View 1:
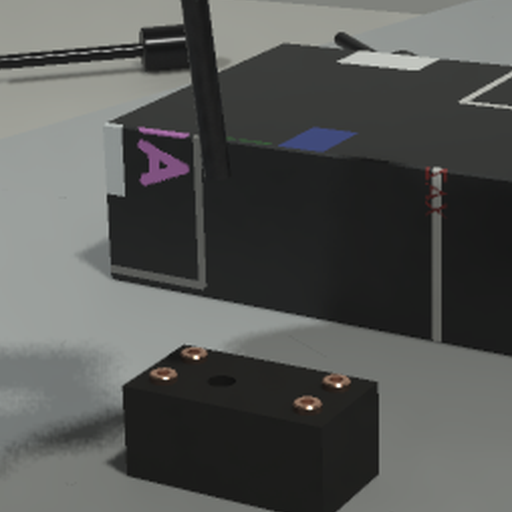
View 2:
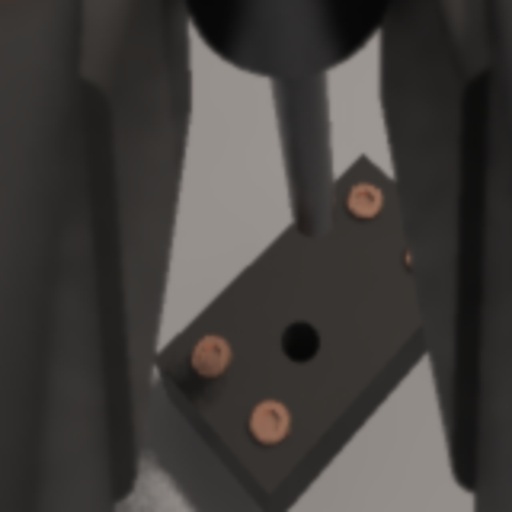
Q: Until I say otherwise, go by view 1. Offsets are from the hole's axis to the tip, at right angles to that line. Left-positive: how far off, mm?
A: -0.7 mm
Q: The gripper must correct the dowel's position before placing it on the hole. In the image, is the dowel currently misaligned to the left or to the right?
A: To the right
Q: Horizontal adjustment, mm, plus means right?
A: -0.7 mm
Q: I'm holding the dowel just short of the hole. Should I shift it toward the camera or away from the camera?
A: I should shift it away from the camera.
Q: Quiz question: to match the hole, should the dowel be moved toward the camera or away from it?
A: Away from it
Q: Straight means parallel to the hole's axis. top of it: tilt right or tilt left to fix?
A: right
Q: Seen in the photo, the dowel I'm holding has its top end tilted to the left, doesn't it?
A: Yes
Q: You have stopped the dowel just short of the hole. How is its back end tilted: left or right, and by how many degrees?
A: Left, 5°
